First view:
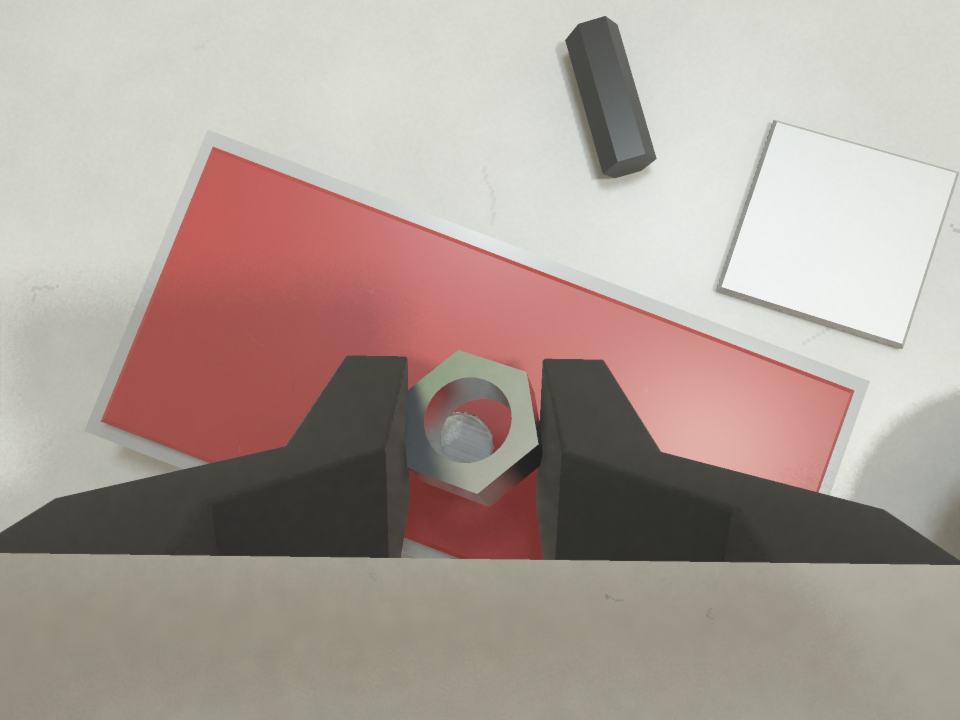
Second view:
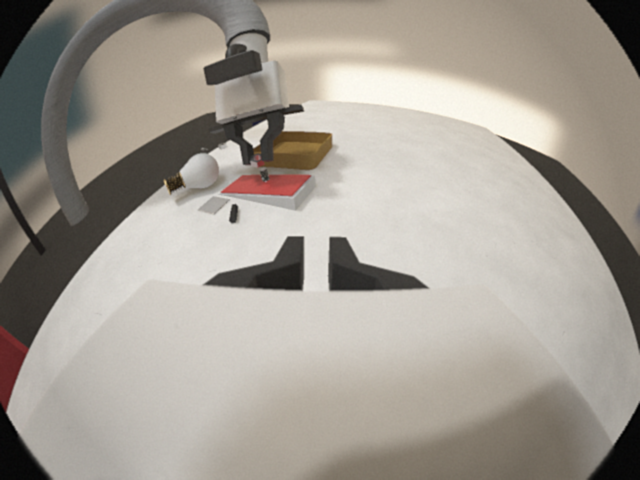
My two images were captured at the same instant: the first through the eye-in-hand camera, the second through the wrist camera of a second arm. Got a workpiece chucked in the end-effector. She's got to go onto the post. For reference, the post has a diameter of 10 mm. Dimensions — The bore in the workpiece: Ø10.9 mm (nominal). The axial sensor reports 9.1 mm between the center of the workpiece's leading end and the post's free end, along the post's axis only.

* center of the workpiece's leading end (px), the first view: (480, 438)
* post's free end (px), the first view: (459, 446)
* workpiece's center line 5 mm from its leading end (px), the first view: (473, 427)
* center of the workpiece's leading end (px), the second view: (258, 163)
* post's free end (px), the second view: (262, 168)
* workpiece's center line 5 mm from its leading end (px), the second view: (257, 160)
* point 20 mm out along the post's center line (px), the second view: (258, 154)
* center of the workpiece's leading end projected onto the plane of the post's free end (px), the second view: (260, 169)
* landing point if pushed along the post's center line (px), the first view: (479, 436)

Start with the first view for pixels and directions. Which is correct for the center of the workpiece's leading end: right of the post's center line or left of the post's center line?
right

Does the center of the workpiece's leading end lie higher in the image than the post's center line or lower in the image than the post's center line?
higher

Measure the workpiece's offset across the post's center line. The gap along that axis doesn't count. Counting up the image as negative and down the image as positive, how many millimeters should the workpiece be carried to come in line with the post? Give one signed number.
+1.5 mm

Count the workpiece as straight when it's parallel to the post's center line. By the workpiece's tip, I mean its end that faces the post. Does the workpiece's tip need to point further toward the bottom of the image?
No

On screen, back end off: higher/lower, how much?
Higher, 17°

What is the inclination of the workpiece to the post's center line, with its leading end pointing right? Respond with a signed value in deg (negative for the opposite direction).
+11

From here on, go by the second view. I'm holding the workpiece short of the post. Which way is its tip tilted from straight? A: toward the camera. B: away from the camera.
B

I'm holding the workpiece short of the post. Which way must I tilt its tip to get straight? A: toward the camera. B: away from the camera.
A
